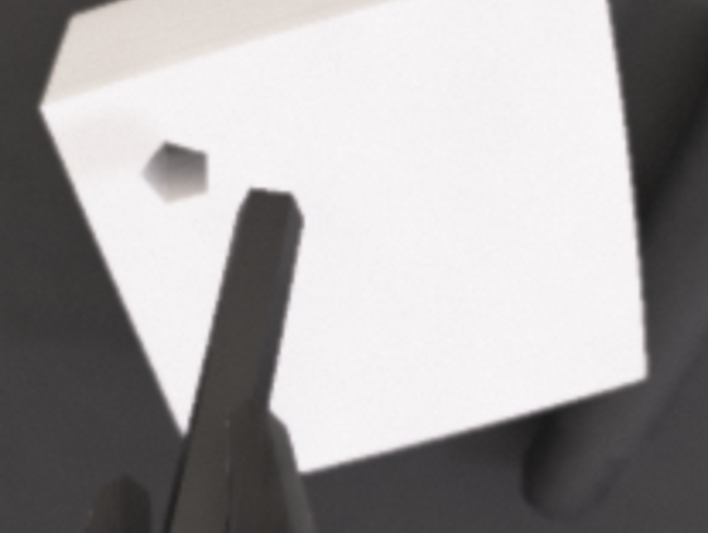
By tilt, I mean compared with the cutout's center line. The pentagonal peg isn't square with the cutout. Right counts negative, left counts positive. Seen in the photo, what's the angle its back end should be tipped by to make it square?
-14°
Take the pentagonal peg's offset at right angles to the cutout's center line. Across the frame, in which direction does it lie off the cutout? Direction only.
right
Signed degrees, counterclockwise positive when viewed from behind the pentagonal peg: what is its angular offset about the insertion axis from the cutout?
+18
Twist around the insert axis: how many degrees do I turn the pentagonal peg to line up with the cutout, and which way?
18°, clockwise
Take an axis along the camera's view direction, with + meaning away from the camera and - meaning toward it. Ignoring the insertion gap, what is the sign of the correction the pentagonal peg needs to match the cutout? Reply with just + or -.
+
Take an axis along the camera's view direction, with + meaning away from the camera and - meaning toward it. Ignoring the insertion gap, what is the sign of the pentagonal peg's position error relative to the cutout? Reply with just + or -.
-
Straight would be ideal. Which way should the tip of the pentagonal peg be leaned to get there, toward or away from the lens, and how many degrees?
Away from the lens, 25°
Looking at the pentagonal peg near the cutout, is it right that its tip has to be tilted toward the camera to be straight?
No
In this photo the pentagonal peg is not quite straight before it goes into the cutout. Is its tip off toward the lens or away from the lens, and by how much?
Toward the lens, 25°
